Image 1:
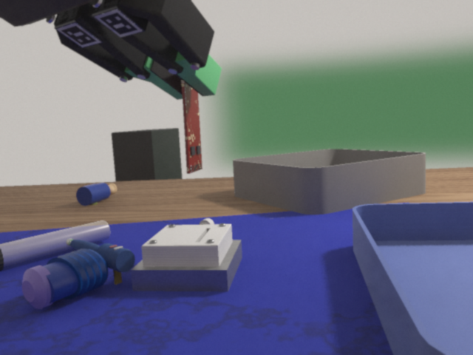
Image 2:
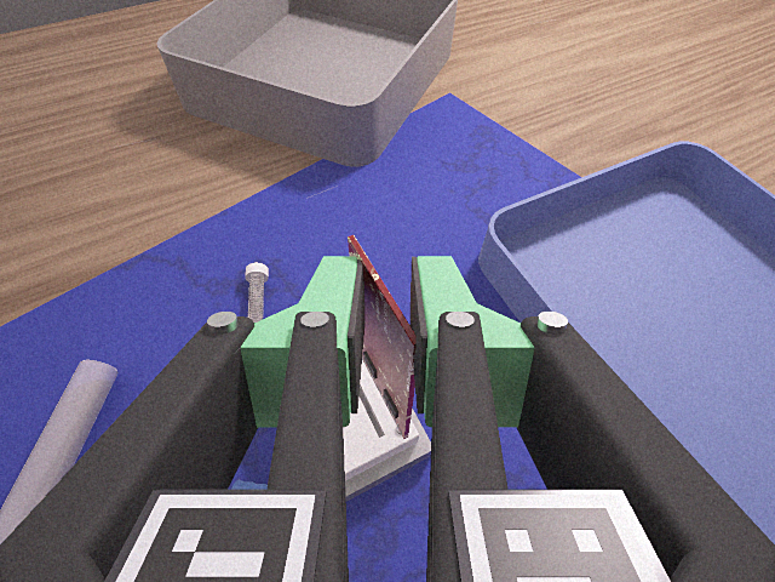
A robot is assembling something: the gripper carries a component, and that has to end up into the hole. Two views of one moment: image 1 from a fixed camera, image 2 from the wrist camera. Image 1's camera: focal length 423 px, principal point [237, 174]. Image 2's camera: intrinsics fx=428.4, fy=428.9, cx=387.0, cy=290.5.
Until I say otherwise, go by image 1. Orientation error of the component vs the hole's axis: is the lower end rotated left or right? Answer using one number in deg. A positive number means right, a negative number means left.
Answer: -0.6

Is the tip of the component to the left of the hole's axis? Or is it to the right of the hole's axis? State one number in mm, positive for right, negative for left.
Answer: -2.4

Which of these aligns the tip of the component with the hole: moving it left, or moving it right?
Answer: right

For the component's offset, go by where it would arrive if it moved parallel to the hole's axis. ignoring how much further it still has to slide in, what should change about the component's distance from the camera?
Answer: make it farther

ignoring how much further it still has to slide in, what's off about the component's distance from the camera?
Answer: it's too close

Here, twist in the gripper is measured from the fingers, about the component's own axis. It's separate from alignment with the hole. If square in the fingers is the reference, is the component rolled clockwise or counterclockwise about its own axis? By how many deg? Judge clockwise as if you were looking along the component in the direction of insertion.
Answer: counterclockwise, 27.0°

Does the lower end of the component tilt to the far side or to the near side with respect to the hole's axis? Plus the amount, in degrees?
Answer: near side, 2.1°

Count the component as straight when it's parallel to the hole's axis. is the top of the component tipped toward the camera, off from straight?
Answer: no
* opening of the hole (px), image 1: [203, 234]
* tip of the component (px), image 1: [195, 171]
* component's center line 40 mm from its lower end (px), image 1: [191, 103]
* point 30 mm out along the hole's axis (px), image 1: [200, 188]
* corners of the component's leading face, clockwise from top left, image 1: [186, 173], [199, 169], [202, 169], [189, 173]
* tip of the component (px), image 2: [383, 395]
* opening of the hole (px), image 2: [365, 401]
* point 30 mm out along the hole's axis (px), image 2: [362, 374]
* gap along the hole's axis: 42.7 mm
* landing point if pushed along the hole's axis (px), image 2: [382, 430]
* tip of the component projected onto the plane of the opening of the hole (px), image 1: [199, 241]

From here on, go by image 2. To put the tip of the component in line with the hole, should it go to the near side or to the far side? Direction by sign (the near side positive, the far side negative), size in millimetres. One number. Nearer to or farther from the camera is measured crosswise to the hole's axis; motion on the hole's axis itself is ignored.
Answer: -12.7

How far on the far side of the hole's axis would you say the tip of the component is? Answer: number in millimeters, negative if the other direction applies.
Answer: -12.7
